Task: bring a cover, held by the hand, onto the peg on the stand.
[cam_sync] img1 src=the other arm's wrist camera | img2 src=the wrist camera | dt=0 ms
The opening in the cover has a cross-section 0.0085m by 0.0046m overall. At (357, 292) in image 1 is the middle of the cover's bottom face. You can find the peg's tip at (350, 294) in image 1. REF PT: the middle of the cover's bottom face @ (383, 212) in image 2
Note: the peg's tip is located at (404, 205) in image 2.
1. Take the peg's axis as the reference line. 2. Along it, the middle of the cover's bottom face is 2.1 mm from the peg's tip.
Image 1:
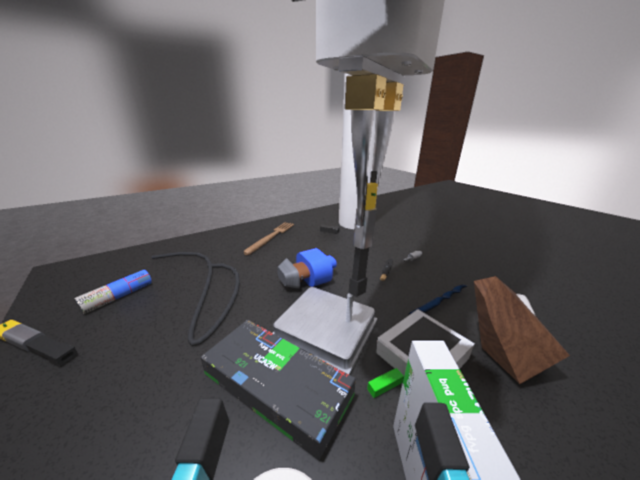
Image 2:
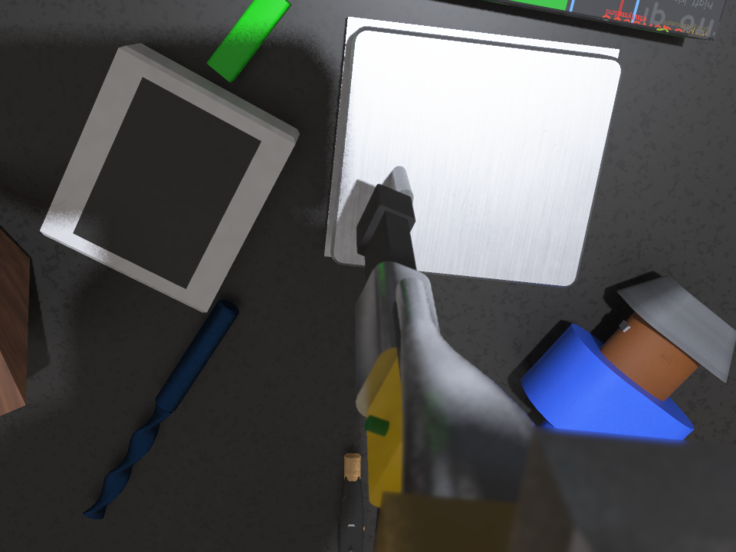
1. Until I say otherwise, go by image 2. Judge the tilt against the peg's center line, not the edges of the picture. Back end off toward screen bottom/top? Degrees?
Toward screen bottom, 7°

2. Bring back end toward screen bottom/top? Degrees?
Toward screen top, 7°

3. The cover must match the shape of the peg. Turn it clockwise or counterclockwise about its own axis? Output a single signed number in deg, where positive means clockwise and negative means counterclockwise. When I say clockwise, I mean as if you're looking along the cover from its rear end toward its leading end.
-17

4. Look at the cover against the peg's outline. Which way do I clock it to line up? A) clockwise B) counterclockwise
B

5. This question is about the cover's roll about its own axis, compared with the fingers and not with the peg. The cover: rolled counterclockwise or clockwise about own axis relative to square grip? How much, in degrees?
Clockwise, 17 degrees

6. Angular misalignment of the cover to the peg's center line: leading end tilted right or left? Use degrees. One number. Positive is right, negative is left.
0

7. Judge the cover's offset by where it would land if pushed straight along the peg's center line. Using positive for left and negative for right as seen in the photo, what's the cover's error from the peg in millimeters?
+5.2 mm

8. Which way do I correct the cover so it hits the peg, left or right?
right

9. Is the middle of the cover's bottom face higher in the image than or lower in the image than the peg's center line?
Lower
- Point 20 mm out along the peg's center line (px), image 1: (352, 274)
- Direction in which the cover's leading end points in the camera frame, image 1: [-0.05, 0.94, 0.32]
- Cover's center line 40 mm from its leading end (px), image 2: (391, 290)
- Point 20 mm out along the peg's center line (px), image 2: (409, 227)
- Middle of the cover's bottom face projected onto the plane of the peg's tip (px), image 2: (383, 210)
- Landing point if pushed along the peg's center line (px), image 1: (356, 294)

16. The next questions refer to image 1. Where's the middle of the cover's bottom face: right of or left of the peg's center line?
Right

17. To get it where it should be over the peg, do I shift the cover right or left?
left
